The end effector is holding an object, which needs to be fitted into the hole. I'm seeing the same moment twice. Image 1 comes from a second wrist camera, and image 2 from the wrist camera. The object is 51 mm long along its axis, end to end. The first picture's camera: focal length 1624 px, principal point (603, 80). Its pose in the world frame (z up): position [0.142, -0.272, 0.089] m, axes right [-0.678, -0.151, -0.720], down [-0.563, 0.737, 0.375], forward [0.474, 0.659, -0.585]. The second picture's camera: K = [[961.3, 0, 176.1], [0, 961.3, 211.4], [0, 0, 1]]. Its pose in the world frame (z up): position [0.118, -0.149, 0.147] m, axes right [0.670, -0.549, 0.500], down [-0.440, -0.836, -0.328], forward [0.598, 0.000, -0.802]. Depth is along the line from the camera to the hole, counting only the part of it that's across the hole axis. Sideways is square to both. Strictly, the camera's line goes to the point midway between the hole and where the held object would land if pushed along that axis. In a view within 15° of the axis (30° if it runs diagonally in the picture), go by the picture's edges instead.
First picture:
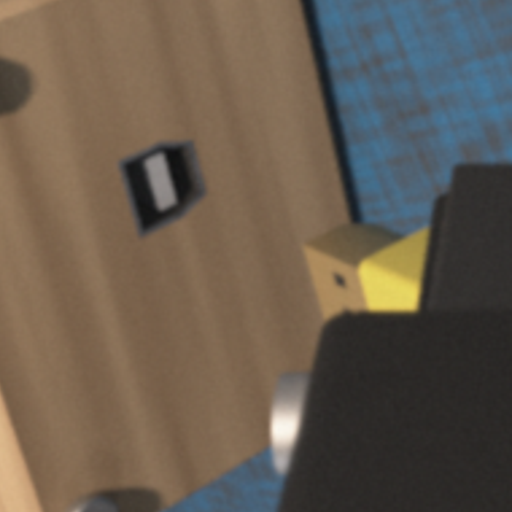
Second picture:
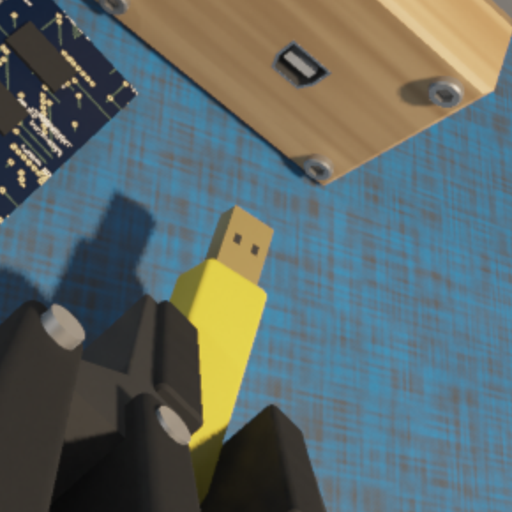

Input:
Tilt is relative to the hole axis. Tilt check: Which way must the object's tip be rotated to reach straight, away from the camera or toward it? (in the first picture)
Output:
The tip must be rotated 6° toward the camera.

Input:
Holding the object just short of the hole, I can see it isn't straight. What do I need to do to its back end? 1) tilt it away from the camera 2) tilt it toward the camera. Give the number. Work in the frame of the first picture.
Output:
1

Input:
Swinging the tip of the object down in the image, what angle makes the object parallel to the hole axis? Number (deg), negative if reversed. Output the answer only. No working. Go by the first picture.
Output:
-2

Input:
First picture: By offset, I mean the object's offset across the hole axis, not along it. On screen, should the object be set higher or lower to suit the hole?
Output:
lower

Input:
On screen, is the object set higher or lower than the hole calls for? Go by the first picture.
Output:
higher

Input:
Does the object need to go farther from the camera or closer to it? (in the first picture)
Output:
Farther from the camera, by 3.0 mm.

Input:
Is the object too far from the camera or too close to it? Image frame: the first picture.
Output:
Too close to the camera, by 3.0 mm.
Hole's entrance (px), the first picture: (164, 183)
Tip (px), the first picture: (345, 265)
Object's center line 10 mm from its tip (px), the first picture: (405, 291)
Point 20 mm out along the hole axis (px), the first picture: (261, 236)
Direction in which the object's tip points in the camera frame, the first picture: [-0.64, -0.15, 0.75]
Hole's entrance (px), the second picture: (298, 67)
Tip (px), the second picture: (242, 224)
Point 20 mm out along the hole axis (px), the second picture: (261, 142)
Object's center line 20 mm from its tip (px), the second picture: (208, 326)
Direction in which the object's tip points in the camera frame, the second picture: [0.30, -0.78, 0.55]
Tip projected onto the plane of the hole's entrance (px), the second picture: (313, 75)
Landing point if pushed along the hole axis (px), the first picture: (149, 161)
